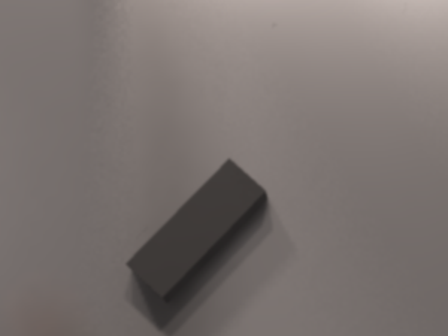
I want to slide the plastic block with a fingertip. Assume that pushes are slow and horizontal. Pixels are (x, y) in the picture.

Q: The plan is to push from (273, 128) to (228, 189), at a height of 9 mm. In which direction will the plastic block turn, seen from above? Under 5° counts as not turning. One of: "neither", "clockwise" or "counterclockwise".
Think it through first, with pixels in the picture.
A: In the picture, it goes mostly down.
The center of mass is at (198, 230).
The push's line passes through the center of mass.
Pushing down, through the center of mass, slides it with almost no turn.
Answer: neither
